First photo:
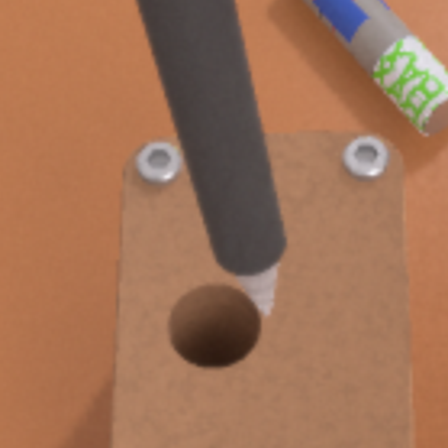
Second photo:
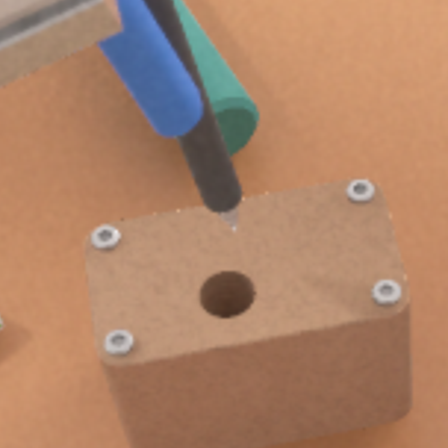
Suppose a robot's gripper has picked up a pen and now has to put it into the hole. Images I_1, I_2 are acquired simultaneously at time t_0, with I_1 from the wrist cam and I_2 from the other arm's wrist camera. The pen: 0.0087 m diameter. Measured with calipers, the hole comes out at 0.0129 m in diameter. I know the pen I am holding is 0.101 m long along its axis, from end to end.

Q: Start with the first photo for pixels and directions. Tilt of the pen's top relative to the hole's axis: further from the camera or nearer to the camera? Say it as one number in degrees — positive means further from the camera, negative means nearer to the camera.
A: 6

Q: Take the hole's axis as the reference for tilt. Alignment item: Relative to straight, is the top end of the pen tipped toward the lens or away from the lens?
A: The top end is tipped 6° away from the lens.

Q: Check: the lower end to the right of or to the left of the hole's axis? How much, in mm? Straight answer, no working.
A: right, 7.1 mm

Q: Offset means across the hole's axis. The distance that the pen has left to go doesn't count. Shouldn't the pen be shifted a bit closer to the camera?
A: No

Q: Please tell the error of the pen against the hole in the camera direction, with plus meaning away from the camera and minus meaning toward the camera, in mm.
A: -5.2 mm

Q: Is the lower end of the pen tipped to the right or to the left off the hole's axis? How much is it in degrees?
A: right, 6 deg

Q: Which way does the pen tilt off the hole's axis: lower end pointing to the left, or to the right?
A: right

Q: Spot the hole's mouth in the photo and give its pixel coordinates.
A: [214, 325]

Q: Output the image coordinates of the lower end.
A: [267, 312]

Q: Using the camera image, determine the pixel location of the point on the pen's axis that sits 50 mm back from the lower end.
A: [192, 26]

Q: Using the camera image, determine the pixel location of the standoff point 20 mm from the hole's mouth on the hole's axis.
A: [204, 254]

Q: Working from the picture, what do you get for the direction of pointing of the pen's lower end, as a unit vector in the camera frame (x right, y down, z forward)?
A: [0.20, 0.43, 0.88]

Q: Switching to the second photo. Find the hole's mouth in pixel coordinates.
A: [227, 294]

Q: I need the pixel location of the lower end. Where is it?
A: [235, 229]

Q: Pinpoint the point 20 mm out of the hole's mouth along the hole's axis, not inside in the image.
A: [216, 240]

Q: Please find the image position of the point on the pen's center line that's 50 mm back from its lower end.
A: [186, 101]

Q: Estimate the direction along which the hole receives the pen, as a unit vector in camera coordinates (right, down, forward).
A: [0.06, 0.56, 0.82]

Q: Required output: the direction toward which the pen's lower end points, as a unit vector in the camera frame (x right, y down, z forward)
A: [0.13, 0.44, 0.89]

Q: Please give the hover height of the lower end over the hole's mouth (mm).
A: 12.9 mm

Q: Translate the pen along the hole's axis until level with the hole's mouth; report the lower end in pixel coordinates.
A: [241, 263]

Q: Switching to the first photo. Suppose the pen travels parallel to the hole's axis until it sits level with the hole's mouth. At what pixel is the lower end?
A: [269, 355]

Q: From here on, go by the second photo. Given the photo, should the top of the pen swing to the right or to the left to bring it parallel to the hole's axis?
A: right

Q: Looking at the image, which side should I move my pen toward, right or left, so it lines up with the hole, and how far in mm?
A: Left, 4.5 mm

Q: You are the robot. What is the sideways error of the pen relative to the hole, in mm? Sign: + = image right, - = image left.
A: +4.5 mm
